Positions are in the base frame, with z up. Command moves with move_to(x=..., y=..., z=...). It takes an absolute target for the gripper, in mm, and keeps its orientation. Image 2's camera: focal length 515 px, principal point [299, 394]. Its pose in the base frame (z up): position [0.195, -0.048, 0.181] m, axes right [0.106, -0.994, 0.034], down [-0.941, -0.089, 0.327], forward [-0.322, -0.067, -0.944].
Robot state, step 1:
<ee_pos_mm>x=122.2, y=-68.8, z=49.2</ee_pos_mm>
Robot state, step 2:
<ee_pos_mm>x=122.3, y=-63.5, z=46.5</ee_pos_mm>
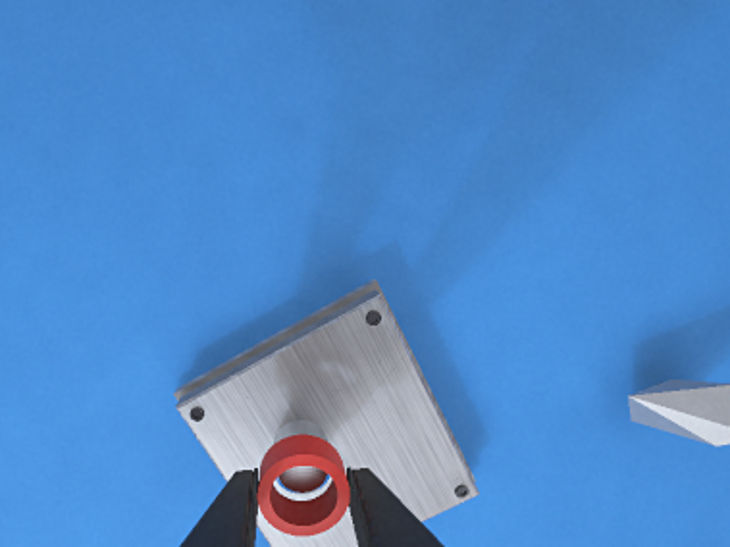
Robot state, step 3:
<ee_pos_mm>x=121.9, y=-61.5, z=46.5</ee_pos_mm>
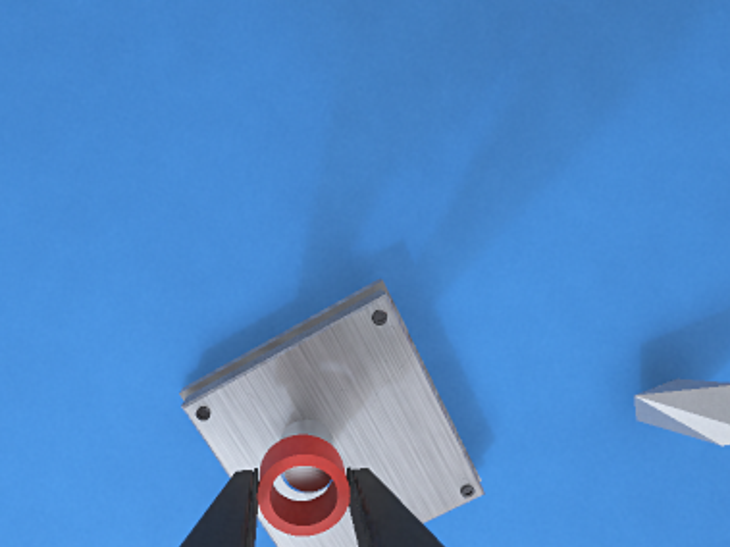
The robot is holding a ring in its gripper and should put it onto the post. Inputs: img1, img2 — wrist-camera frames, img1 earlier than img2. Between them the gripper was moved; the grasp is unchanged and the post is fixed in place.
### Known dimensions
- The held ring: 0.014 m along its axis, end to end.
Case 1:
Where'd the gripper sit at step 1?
x=122.2, y=-68.8, z=49.2
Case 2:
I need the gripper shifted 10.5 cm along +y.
move_to(x=121.9, y=43.5, z=46.5)
